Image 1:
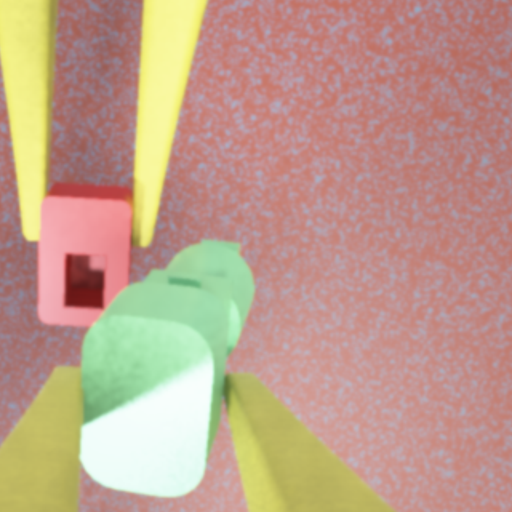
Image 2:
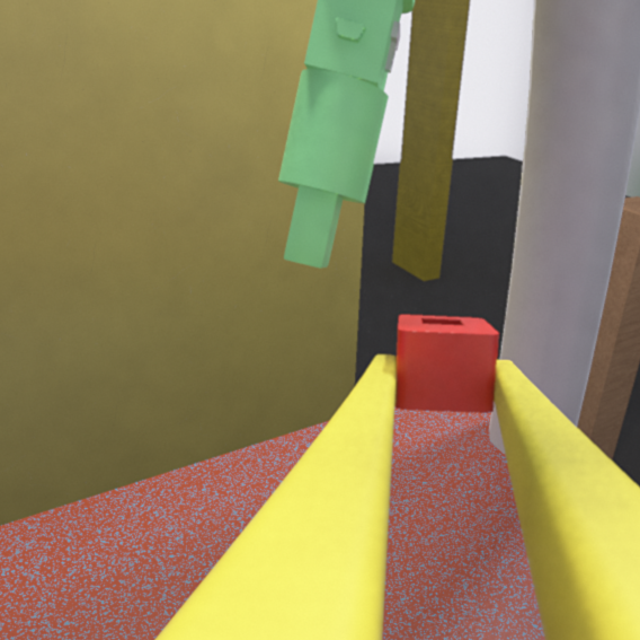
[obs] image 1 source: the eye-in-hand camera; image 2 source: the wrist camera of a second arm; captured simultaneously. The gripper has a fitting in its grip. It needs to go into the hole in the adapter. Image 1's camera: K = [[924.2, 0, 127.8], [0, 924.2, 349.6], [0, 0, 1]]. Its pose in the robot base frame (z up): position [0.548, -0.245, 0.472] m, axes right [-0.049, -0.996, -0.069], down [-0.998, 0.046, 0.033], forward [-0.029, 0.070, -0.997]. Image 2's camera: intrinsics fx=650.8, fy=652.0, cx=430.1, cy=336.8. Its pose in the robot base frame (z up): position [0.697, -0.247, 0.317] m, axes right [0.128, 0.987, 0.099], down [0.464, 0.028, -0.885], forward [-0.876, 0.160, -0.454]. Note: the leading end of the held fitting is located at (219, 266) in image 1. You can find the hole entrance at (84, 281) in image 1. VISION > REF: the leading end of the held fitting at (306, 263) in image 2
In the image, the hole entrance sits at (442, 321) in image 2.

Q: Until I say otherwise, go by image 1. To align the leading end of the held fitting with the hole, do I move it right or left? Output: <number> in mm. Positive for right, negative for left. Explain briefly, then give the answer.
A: Tip at (219, 266), hole at (84, 281)
Gap along the axis ≈ 12.5 mm
Pushed straight in, it lands at (217, 251)
Its miss has a component of 129.3 px right
Scale that way ≈ 4.18 px/mm
Offset = 129.3 / 4.18 = 30.9 mm
=> -30.9
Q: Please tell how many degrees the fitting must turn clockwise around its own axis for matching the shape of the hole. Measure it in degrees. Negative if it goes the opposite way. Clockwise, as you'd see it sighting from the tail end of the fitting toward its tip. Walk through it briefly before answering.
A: Across its tip, its midline runs from (202, 264) to (236, 268)
Matched to the hole, that would run from (202, 264) to (236, 268)
So it's rolled about 0°
=> 0
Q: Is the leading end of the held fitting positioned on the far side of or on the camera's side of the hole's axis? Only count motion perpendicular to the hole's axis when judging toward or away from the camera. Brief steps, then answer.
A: Image 1: tip at (219, 266), hole at (84, 281)
Image 2: tip at (306, 263), hole at (442, 321)
Let g be the gap along the axis, d the offset away from image 1's camera, and s the offset to the right in image 1
s ≈ 30.9 mm
In image 1 it looks -12.3 mm out along the axis: 0.31 g + 0.93 d - 0.21 s = -12.3
In image 2 it looks 11.2 mm out along the axis: 0.99 g + 0.11 d = 11.2
Solving: g = 12.5 mm, d = -10.4 mm
=> Camera's side
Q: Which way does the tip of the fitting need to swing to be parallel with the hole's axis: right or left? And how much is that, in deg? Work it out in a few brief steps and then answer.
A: Tip at (219, 266)
50 mm back along its center line: (177, 345)
If it were straight, that would be at (232, 347)
The difference has a component of 53.8 px left
At about 5.73 px/mm, that's 53.8 / 5.73 = 9.4 mm
Its tail end leans asin(9.4 / 50) = 11° that way, so its tip points right
=> 11° left
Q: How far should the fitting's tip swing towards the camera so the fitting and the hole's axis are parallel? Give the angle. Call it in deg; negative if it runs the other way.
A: -1
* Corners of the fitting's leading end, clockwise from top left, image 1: (204, 240), (239, 244), (234, 292), (200, 288)
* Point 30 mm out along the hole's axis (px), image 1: (71, 323)
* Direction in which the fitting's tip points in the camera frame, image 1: [0.24, -0.36, 0.90]
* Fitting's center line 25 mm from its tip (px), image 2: (331, 150)
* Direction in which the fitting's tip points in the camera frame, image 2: [-0.24, 0.96, 0.11]
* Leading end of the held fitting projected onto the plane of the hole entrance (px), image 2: (305, 319)
